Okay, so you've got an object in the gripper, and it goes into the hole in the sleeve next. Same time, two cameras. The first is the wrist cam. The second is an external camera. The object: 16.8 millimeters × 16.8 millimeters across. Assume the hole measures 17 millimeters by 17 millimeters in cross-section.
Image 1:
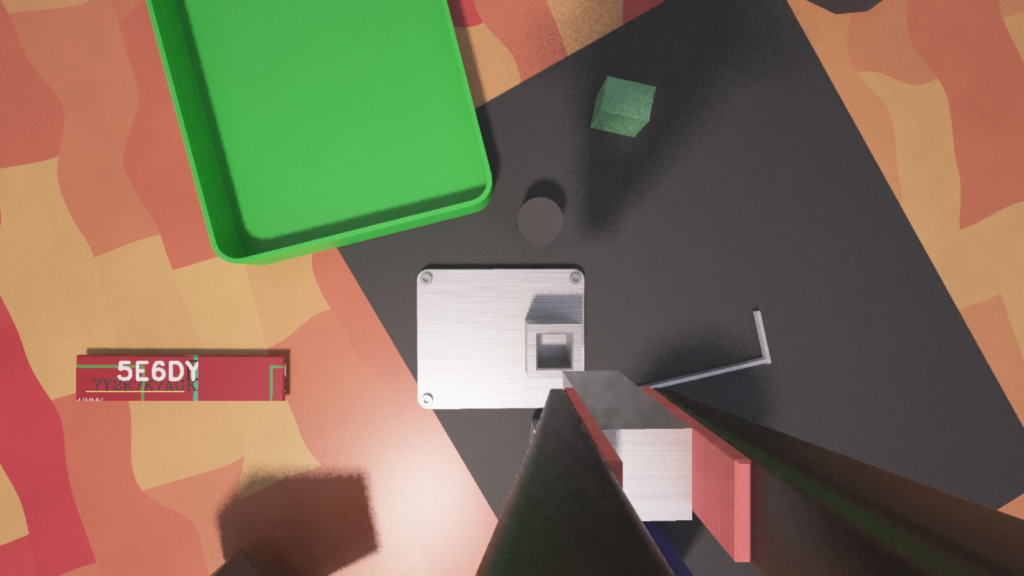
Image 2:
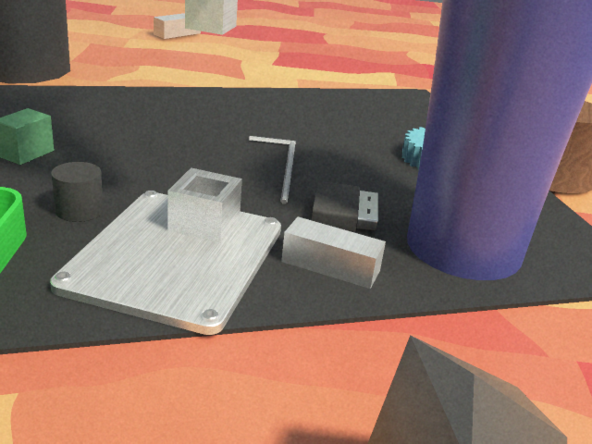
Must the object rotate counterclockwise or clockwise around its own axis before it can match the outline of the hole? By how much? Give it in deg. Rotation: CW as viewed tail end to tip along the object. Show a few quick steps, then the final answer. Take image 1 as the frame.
Across its tip, its midline runs from [562, 398] to [617, 398]
Matched to the hole, that would run from [562, 398] to [617, 398]
So it's rolled about 0°
=> 0°
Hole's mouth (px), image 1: [554, 351]
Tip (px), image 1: [590, 398]
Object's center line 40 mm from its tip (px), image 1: [637, 462]
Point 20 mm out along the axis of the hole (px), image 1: [561, 359]
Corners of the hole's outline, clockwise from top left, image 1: [537, 334], [571, 334], [571, 368], [537, 368]
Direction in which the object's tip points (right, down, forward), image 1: [-0.03, -0.01, 1.00]
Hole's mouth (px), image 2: [206, 184]
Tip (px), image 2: [211, 27]
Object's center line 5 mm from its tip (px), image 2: [211, 15]
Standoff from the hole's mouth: 75.6 mm
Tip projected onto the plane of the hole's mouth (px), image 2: [206, 184]
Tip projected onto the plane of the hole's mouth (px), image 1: [554, 351]
